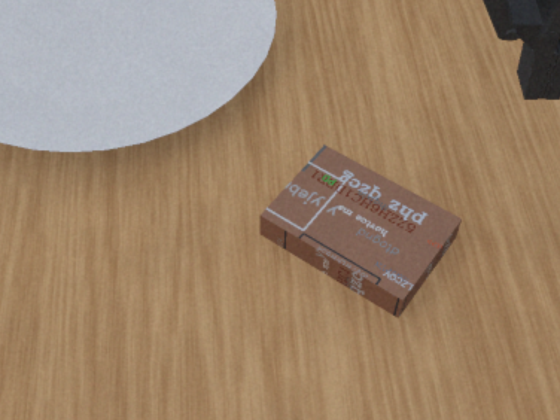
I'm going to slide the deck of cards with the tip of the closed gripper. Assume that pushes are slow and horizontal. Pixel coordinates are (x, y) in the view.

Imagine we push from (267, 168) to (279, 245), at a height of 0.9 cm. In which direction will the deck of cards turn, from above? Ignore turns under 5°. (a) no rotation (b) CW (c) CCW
c
